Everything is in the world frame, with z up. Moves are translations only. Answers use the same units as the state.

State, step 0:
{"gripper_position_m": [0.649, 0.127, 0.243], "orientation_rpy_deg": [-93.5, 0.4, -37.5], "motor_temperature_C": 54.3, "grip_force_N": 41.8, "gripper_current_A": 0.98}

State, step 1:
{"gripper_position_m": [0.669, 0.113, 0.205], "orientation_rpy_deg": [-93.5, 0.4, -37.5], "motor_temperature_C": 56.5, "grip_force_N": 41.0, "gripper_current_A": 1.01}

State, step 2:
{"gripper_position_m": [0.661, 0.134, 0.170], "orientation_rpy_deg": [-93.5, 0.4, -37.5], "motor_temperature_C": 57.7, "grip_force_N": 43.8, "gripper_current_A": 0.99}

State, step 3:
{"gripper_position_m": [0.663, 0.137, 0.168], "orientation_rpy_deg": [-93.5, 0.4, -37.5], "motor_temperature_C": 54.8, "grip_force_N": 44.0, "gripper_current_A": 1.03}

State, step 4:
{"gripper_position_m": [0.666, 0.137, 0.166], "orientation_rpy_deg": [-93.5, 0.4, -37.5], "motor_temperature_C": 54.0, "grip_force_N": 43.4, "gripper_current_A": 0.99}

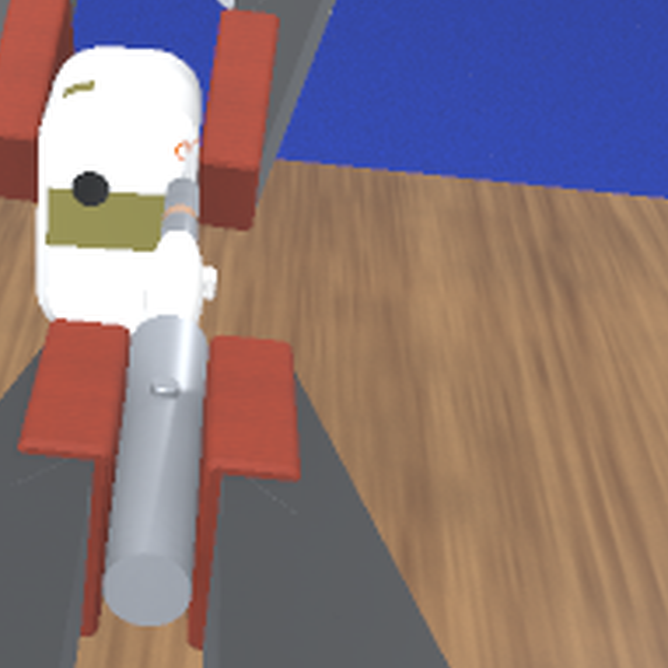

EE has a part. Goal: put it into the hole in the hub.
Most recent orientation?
[-93.5, 0.4, -37.5]
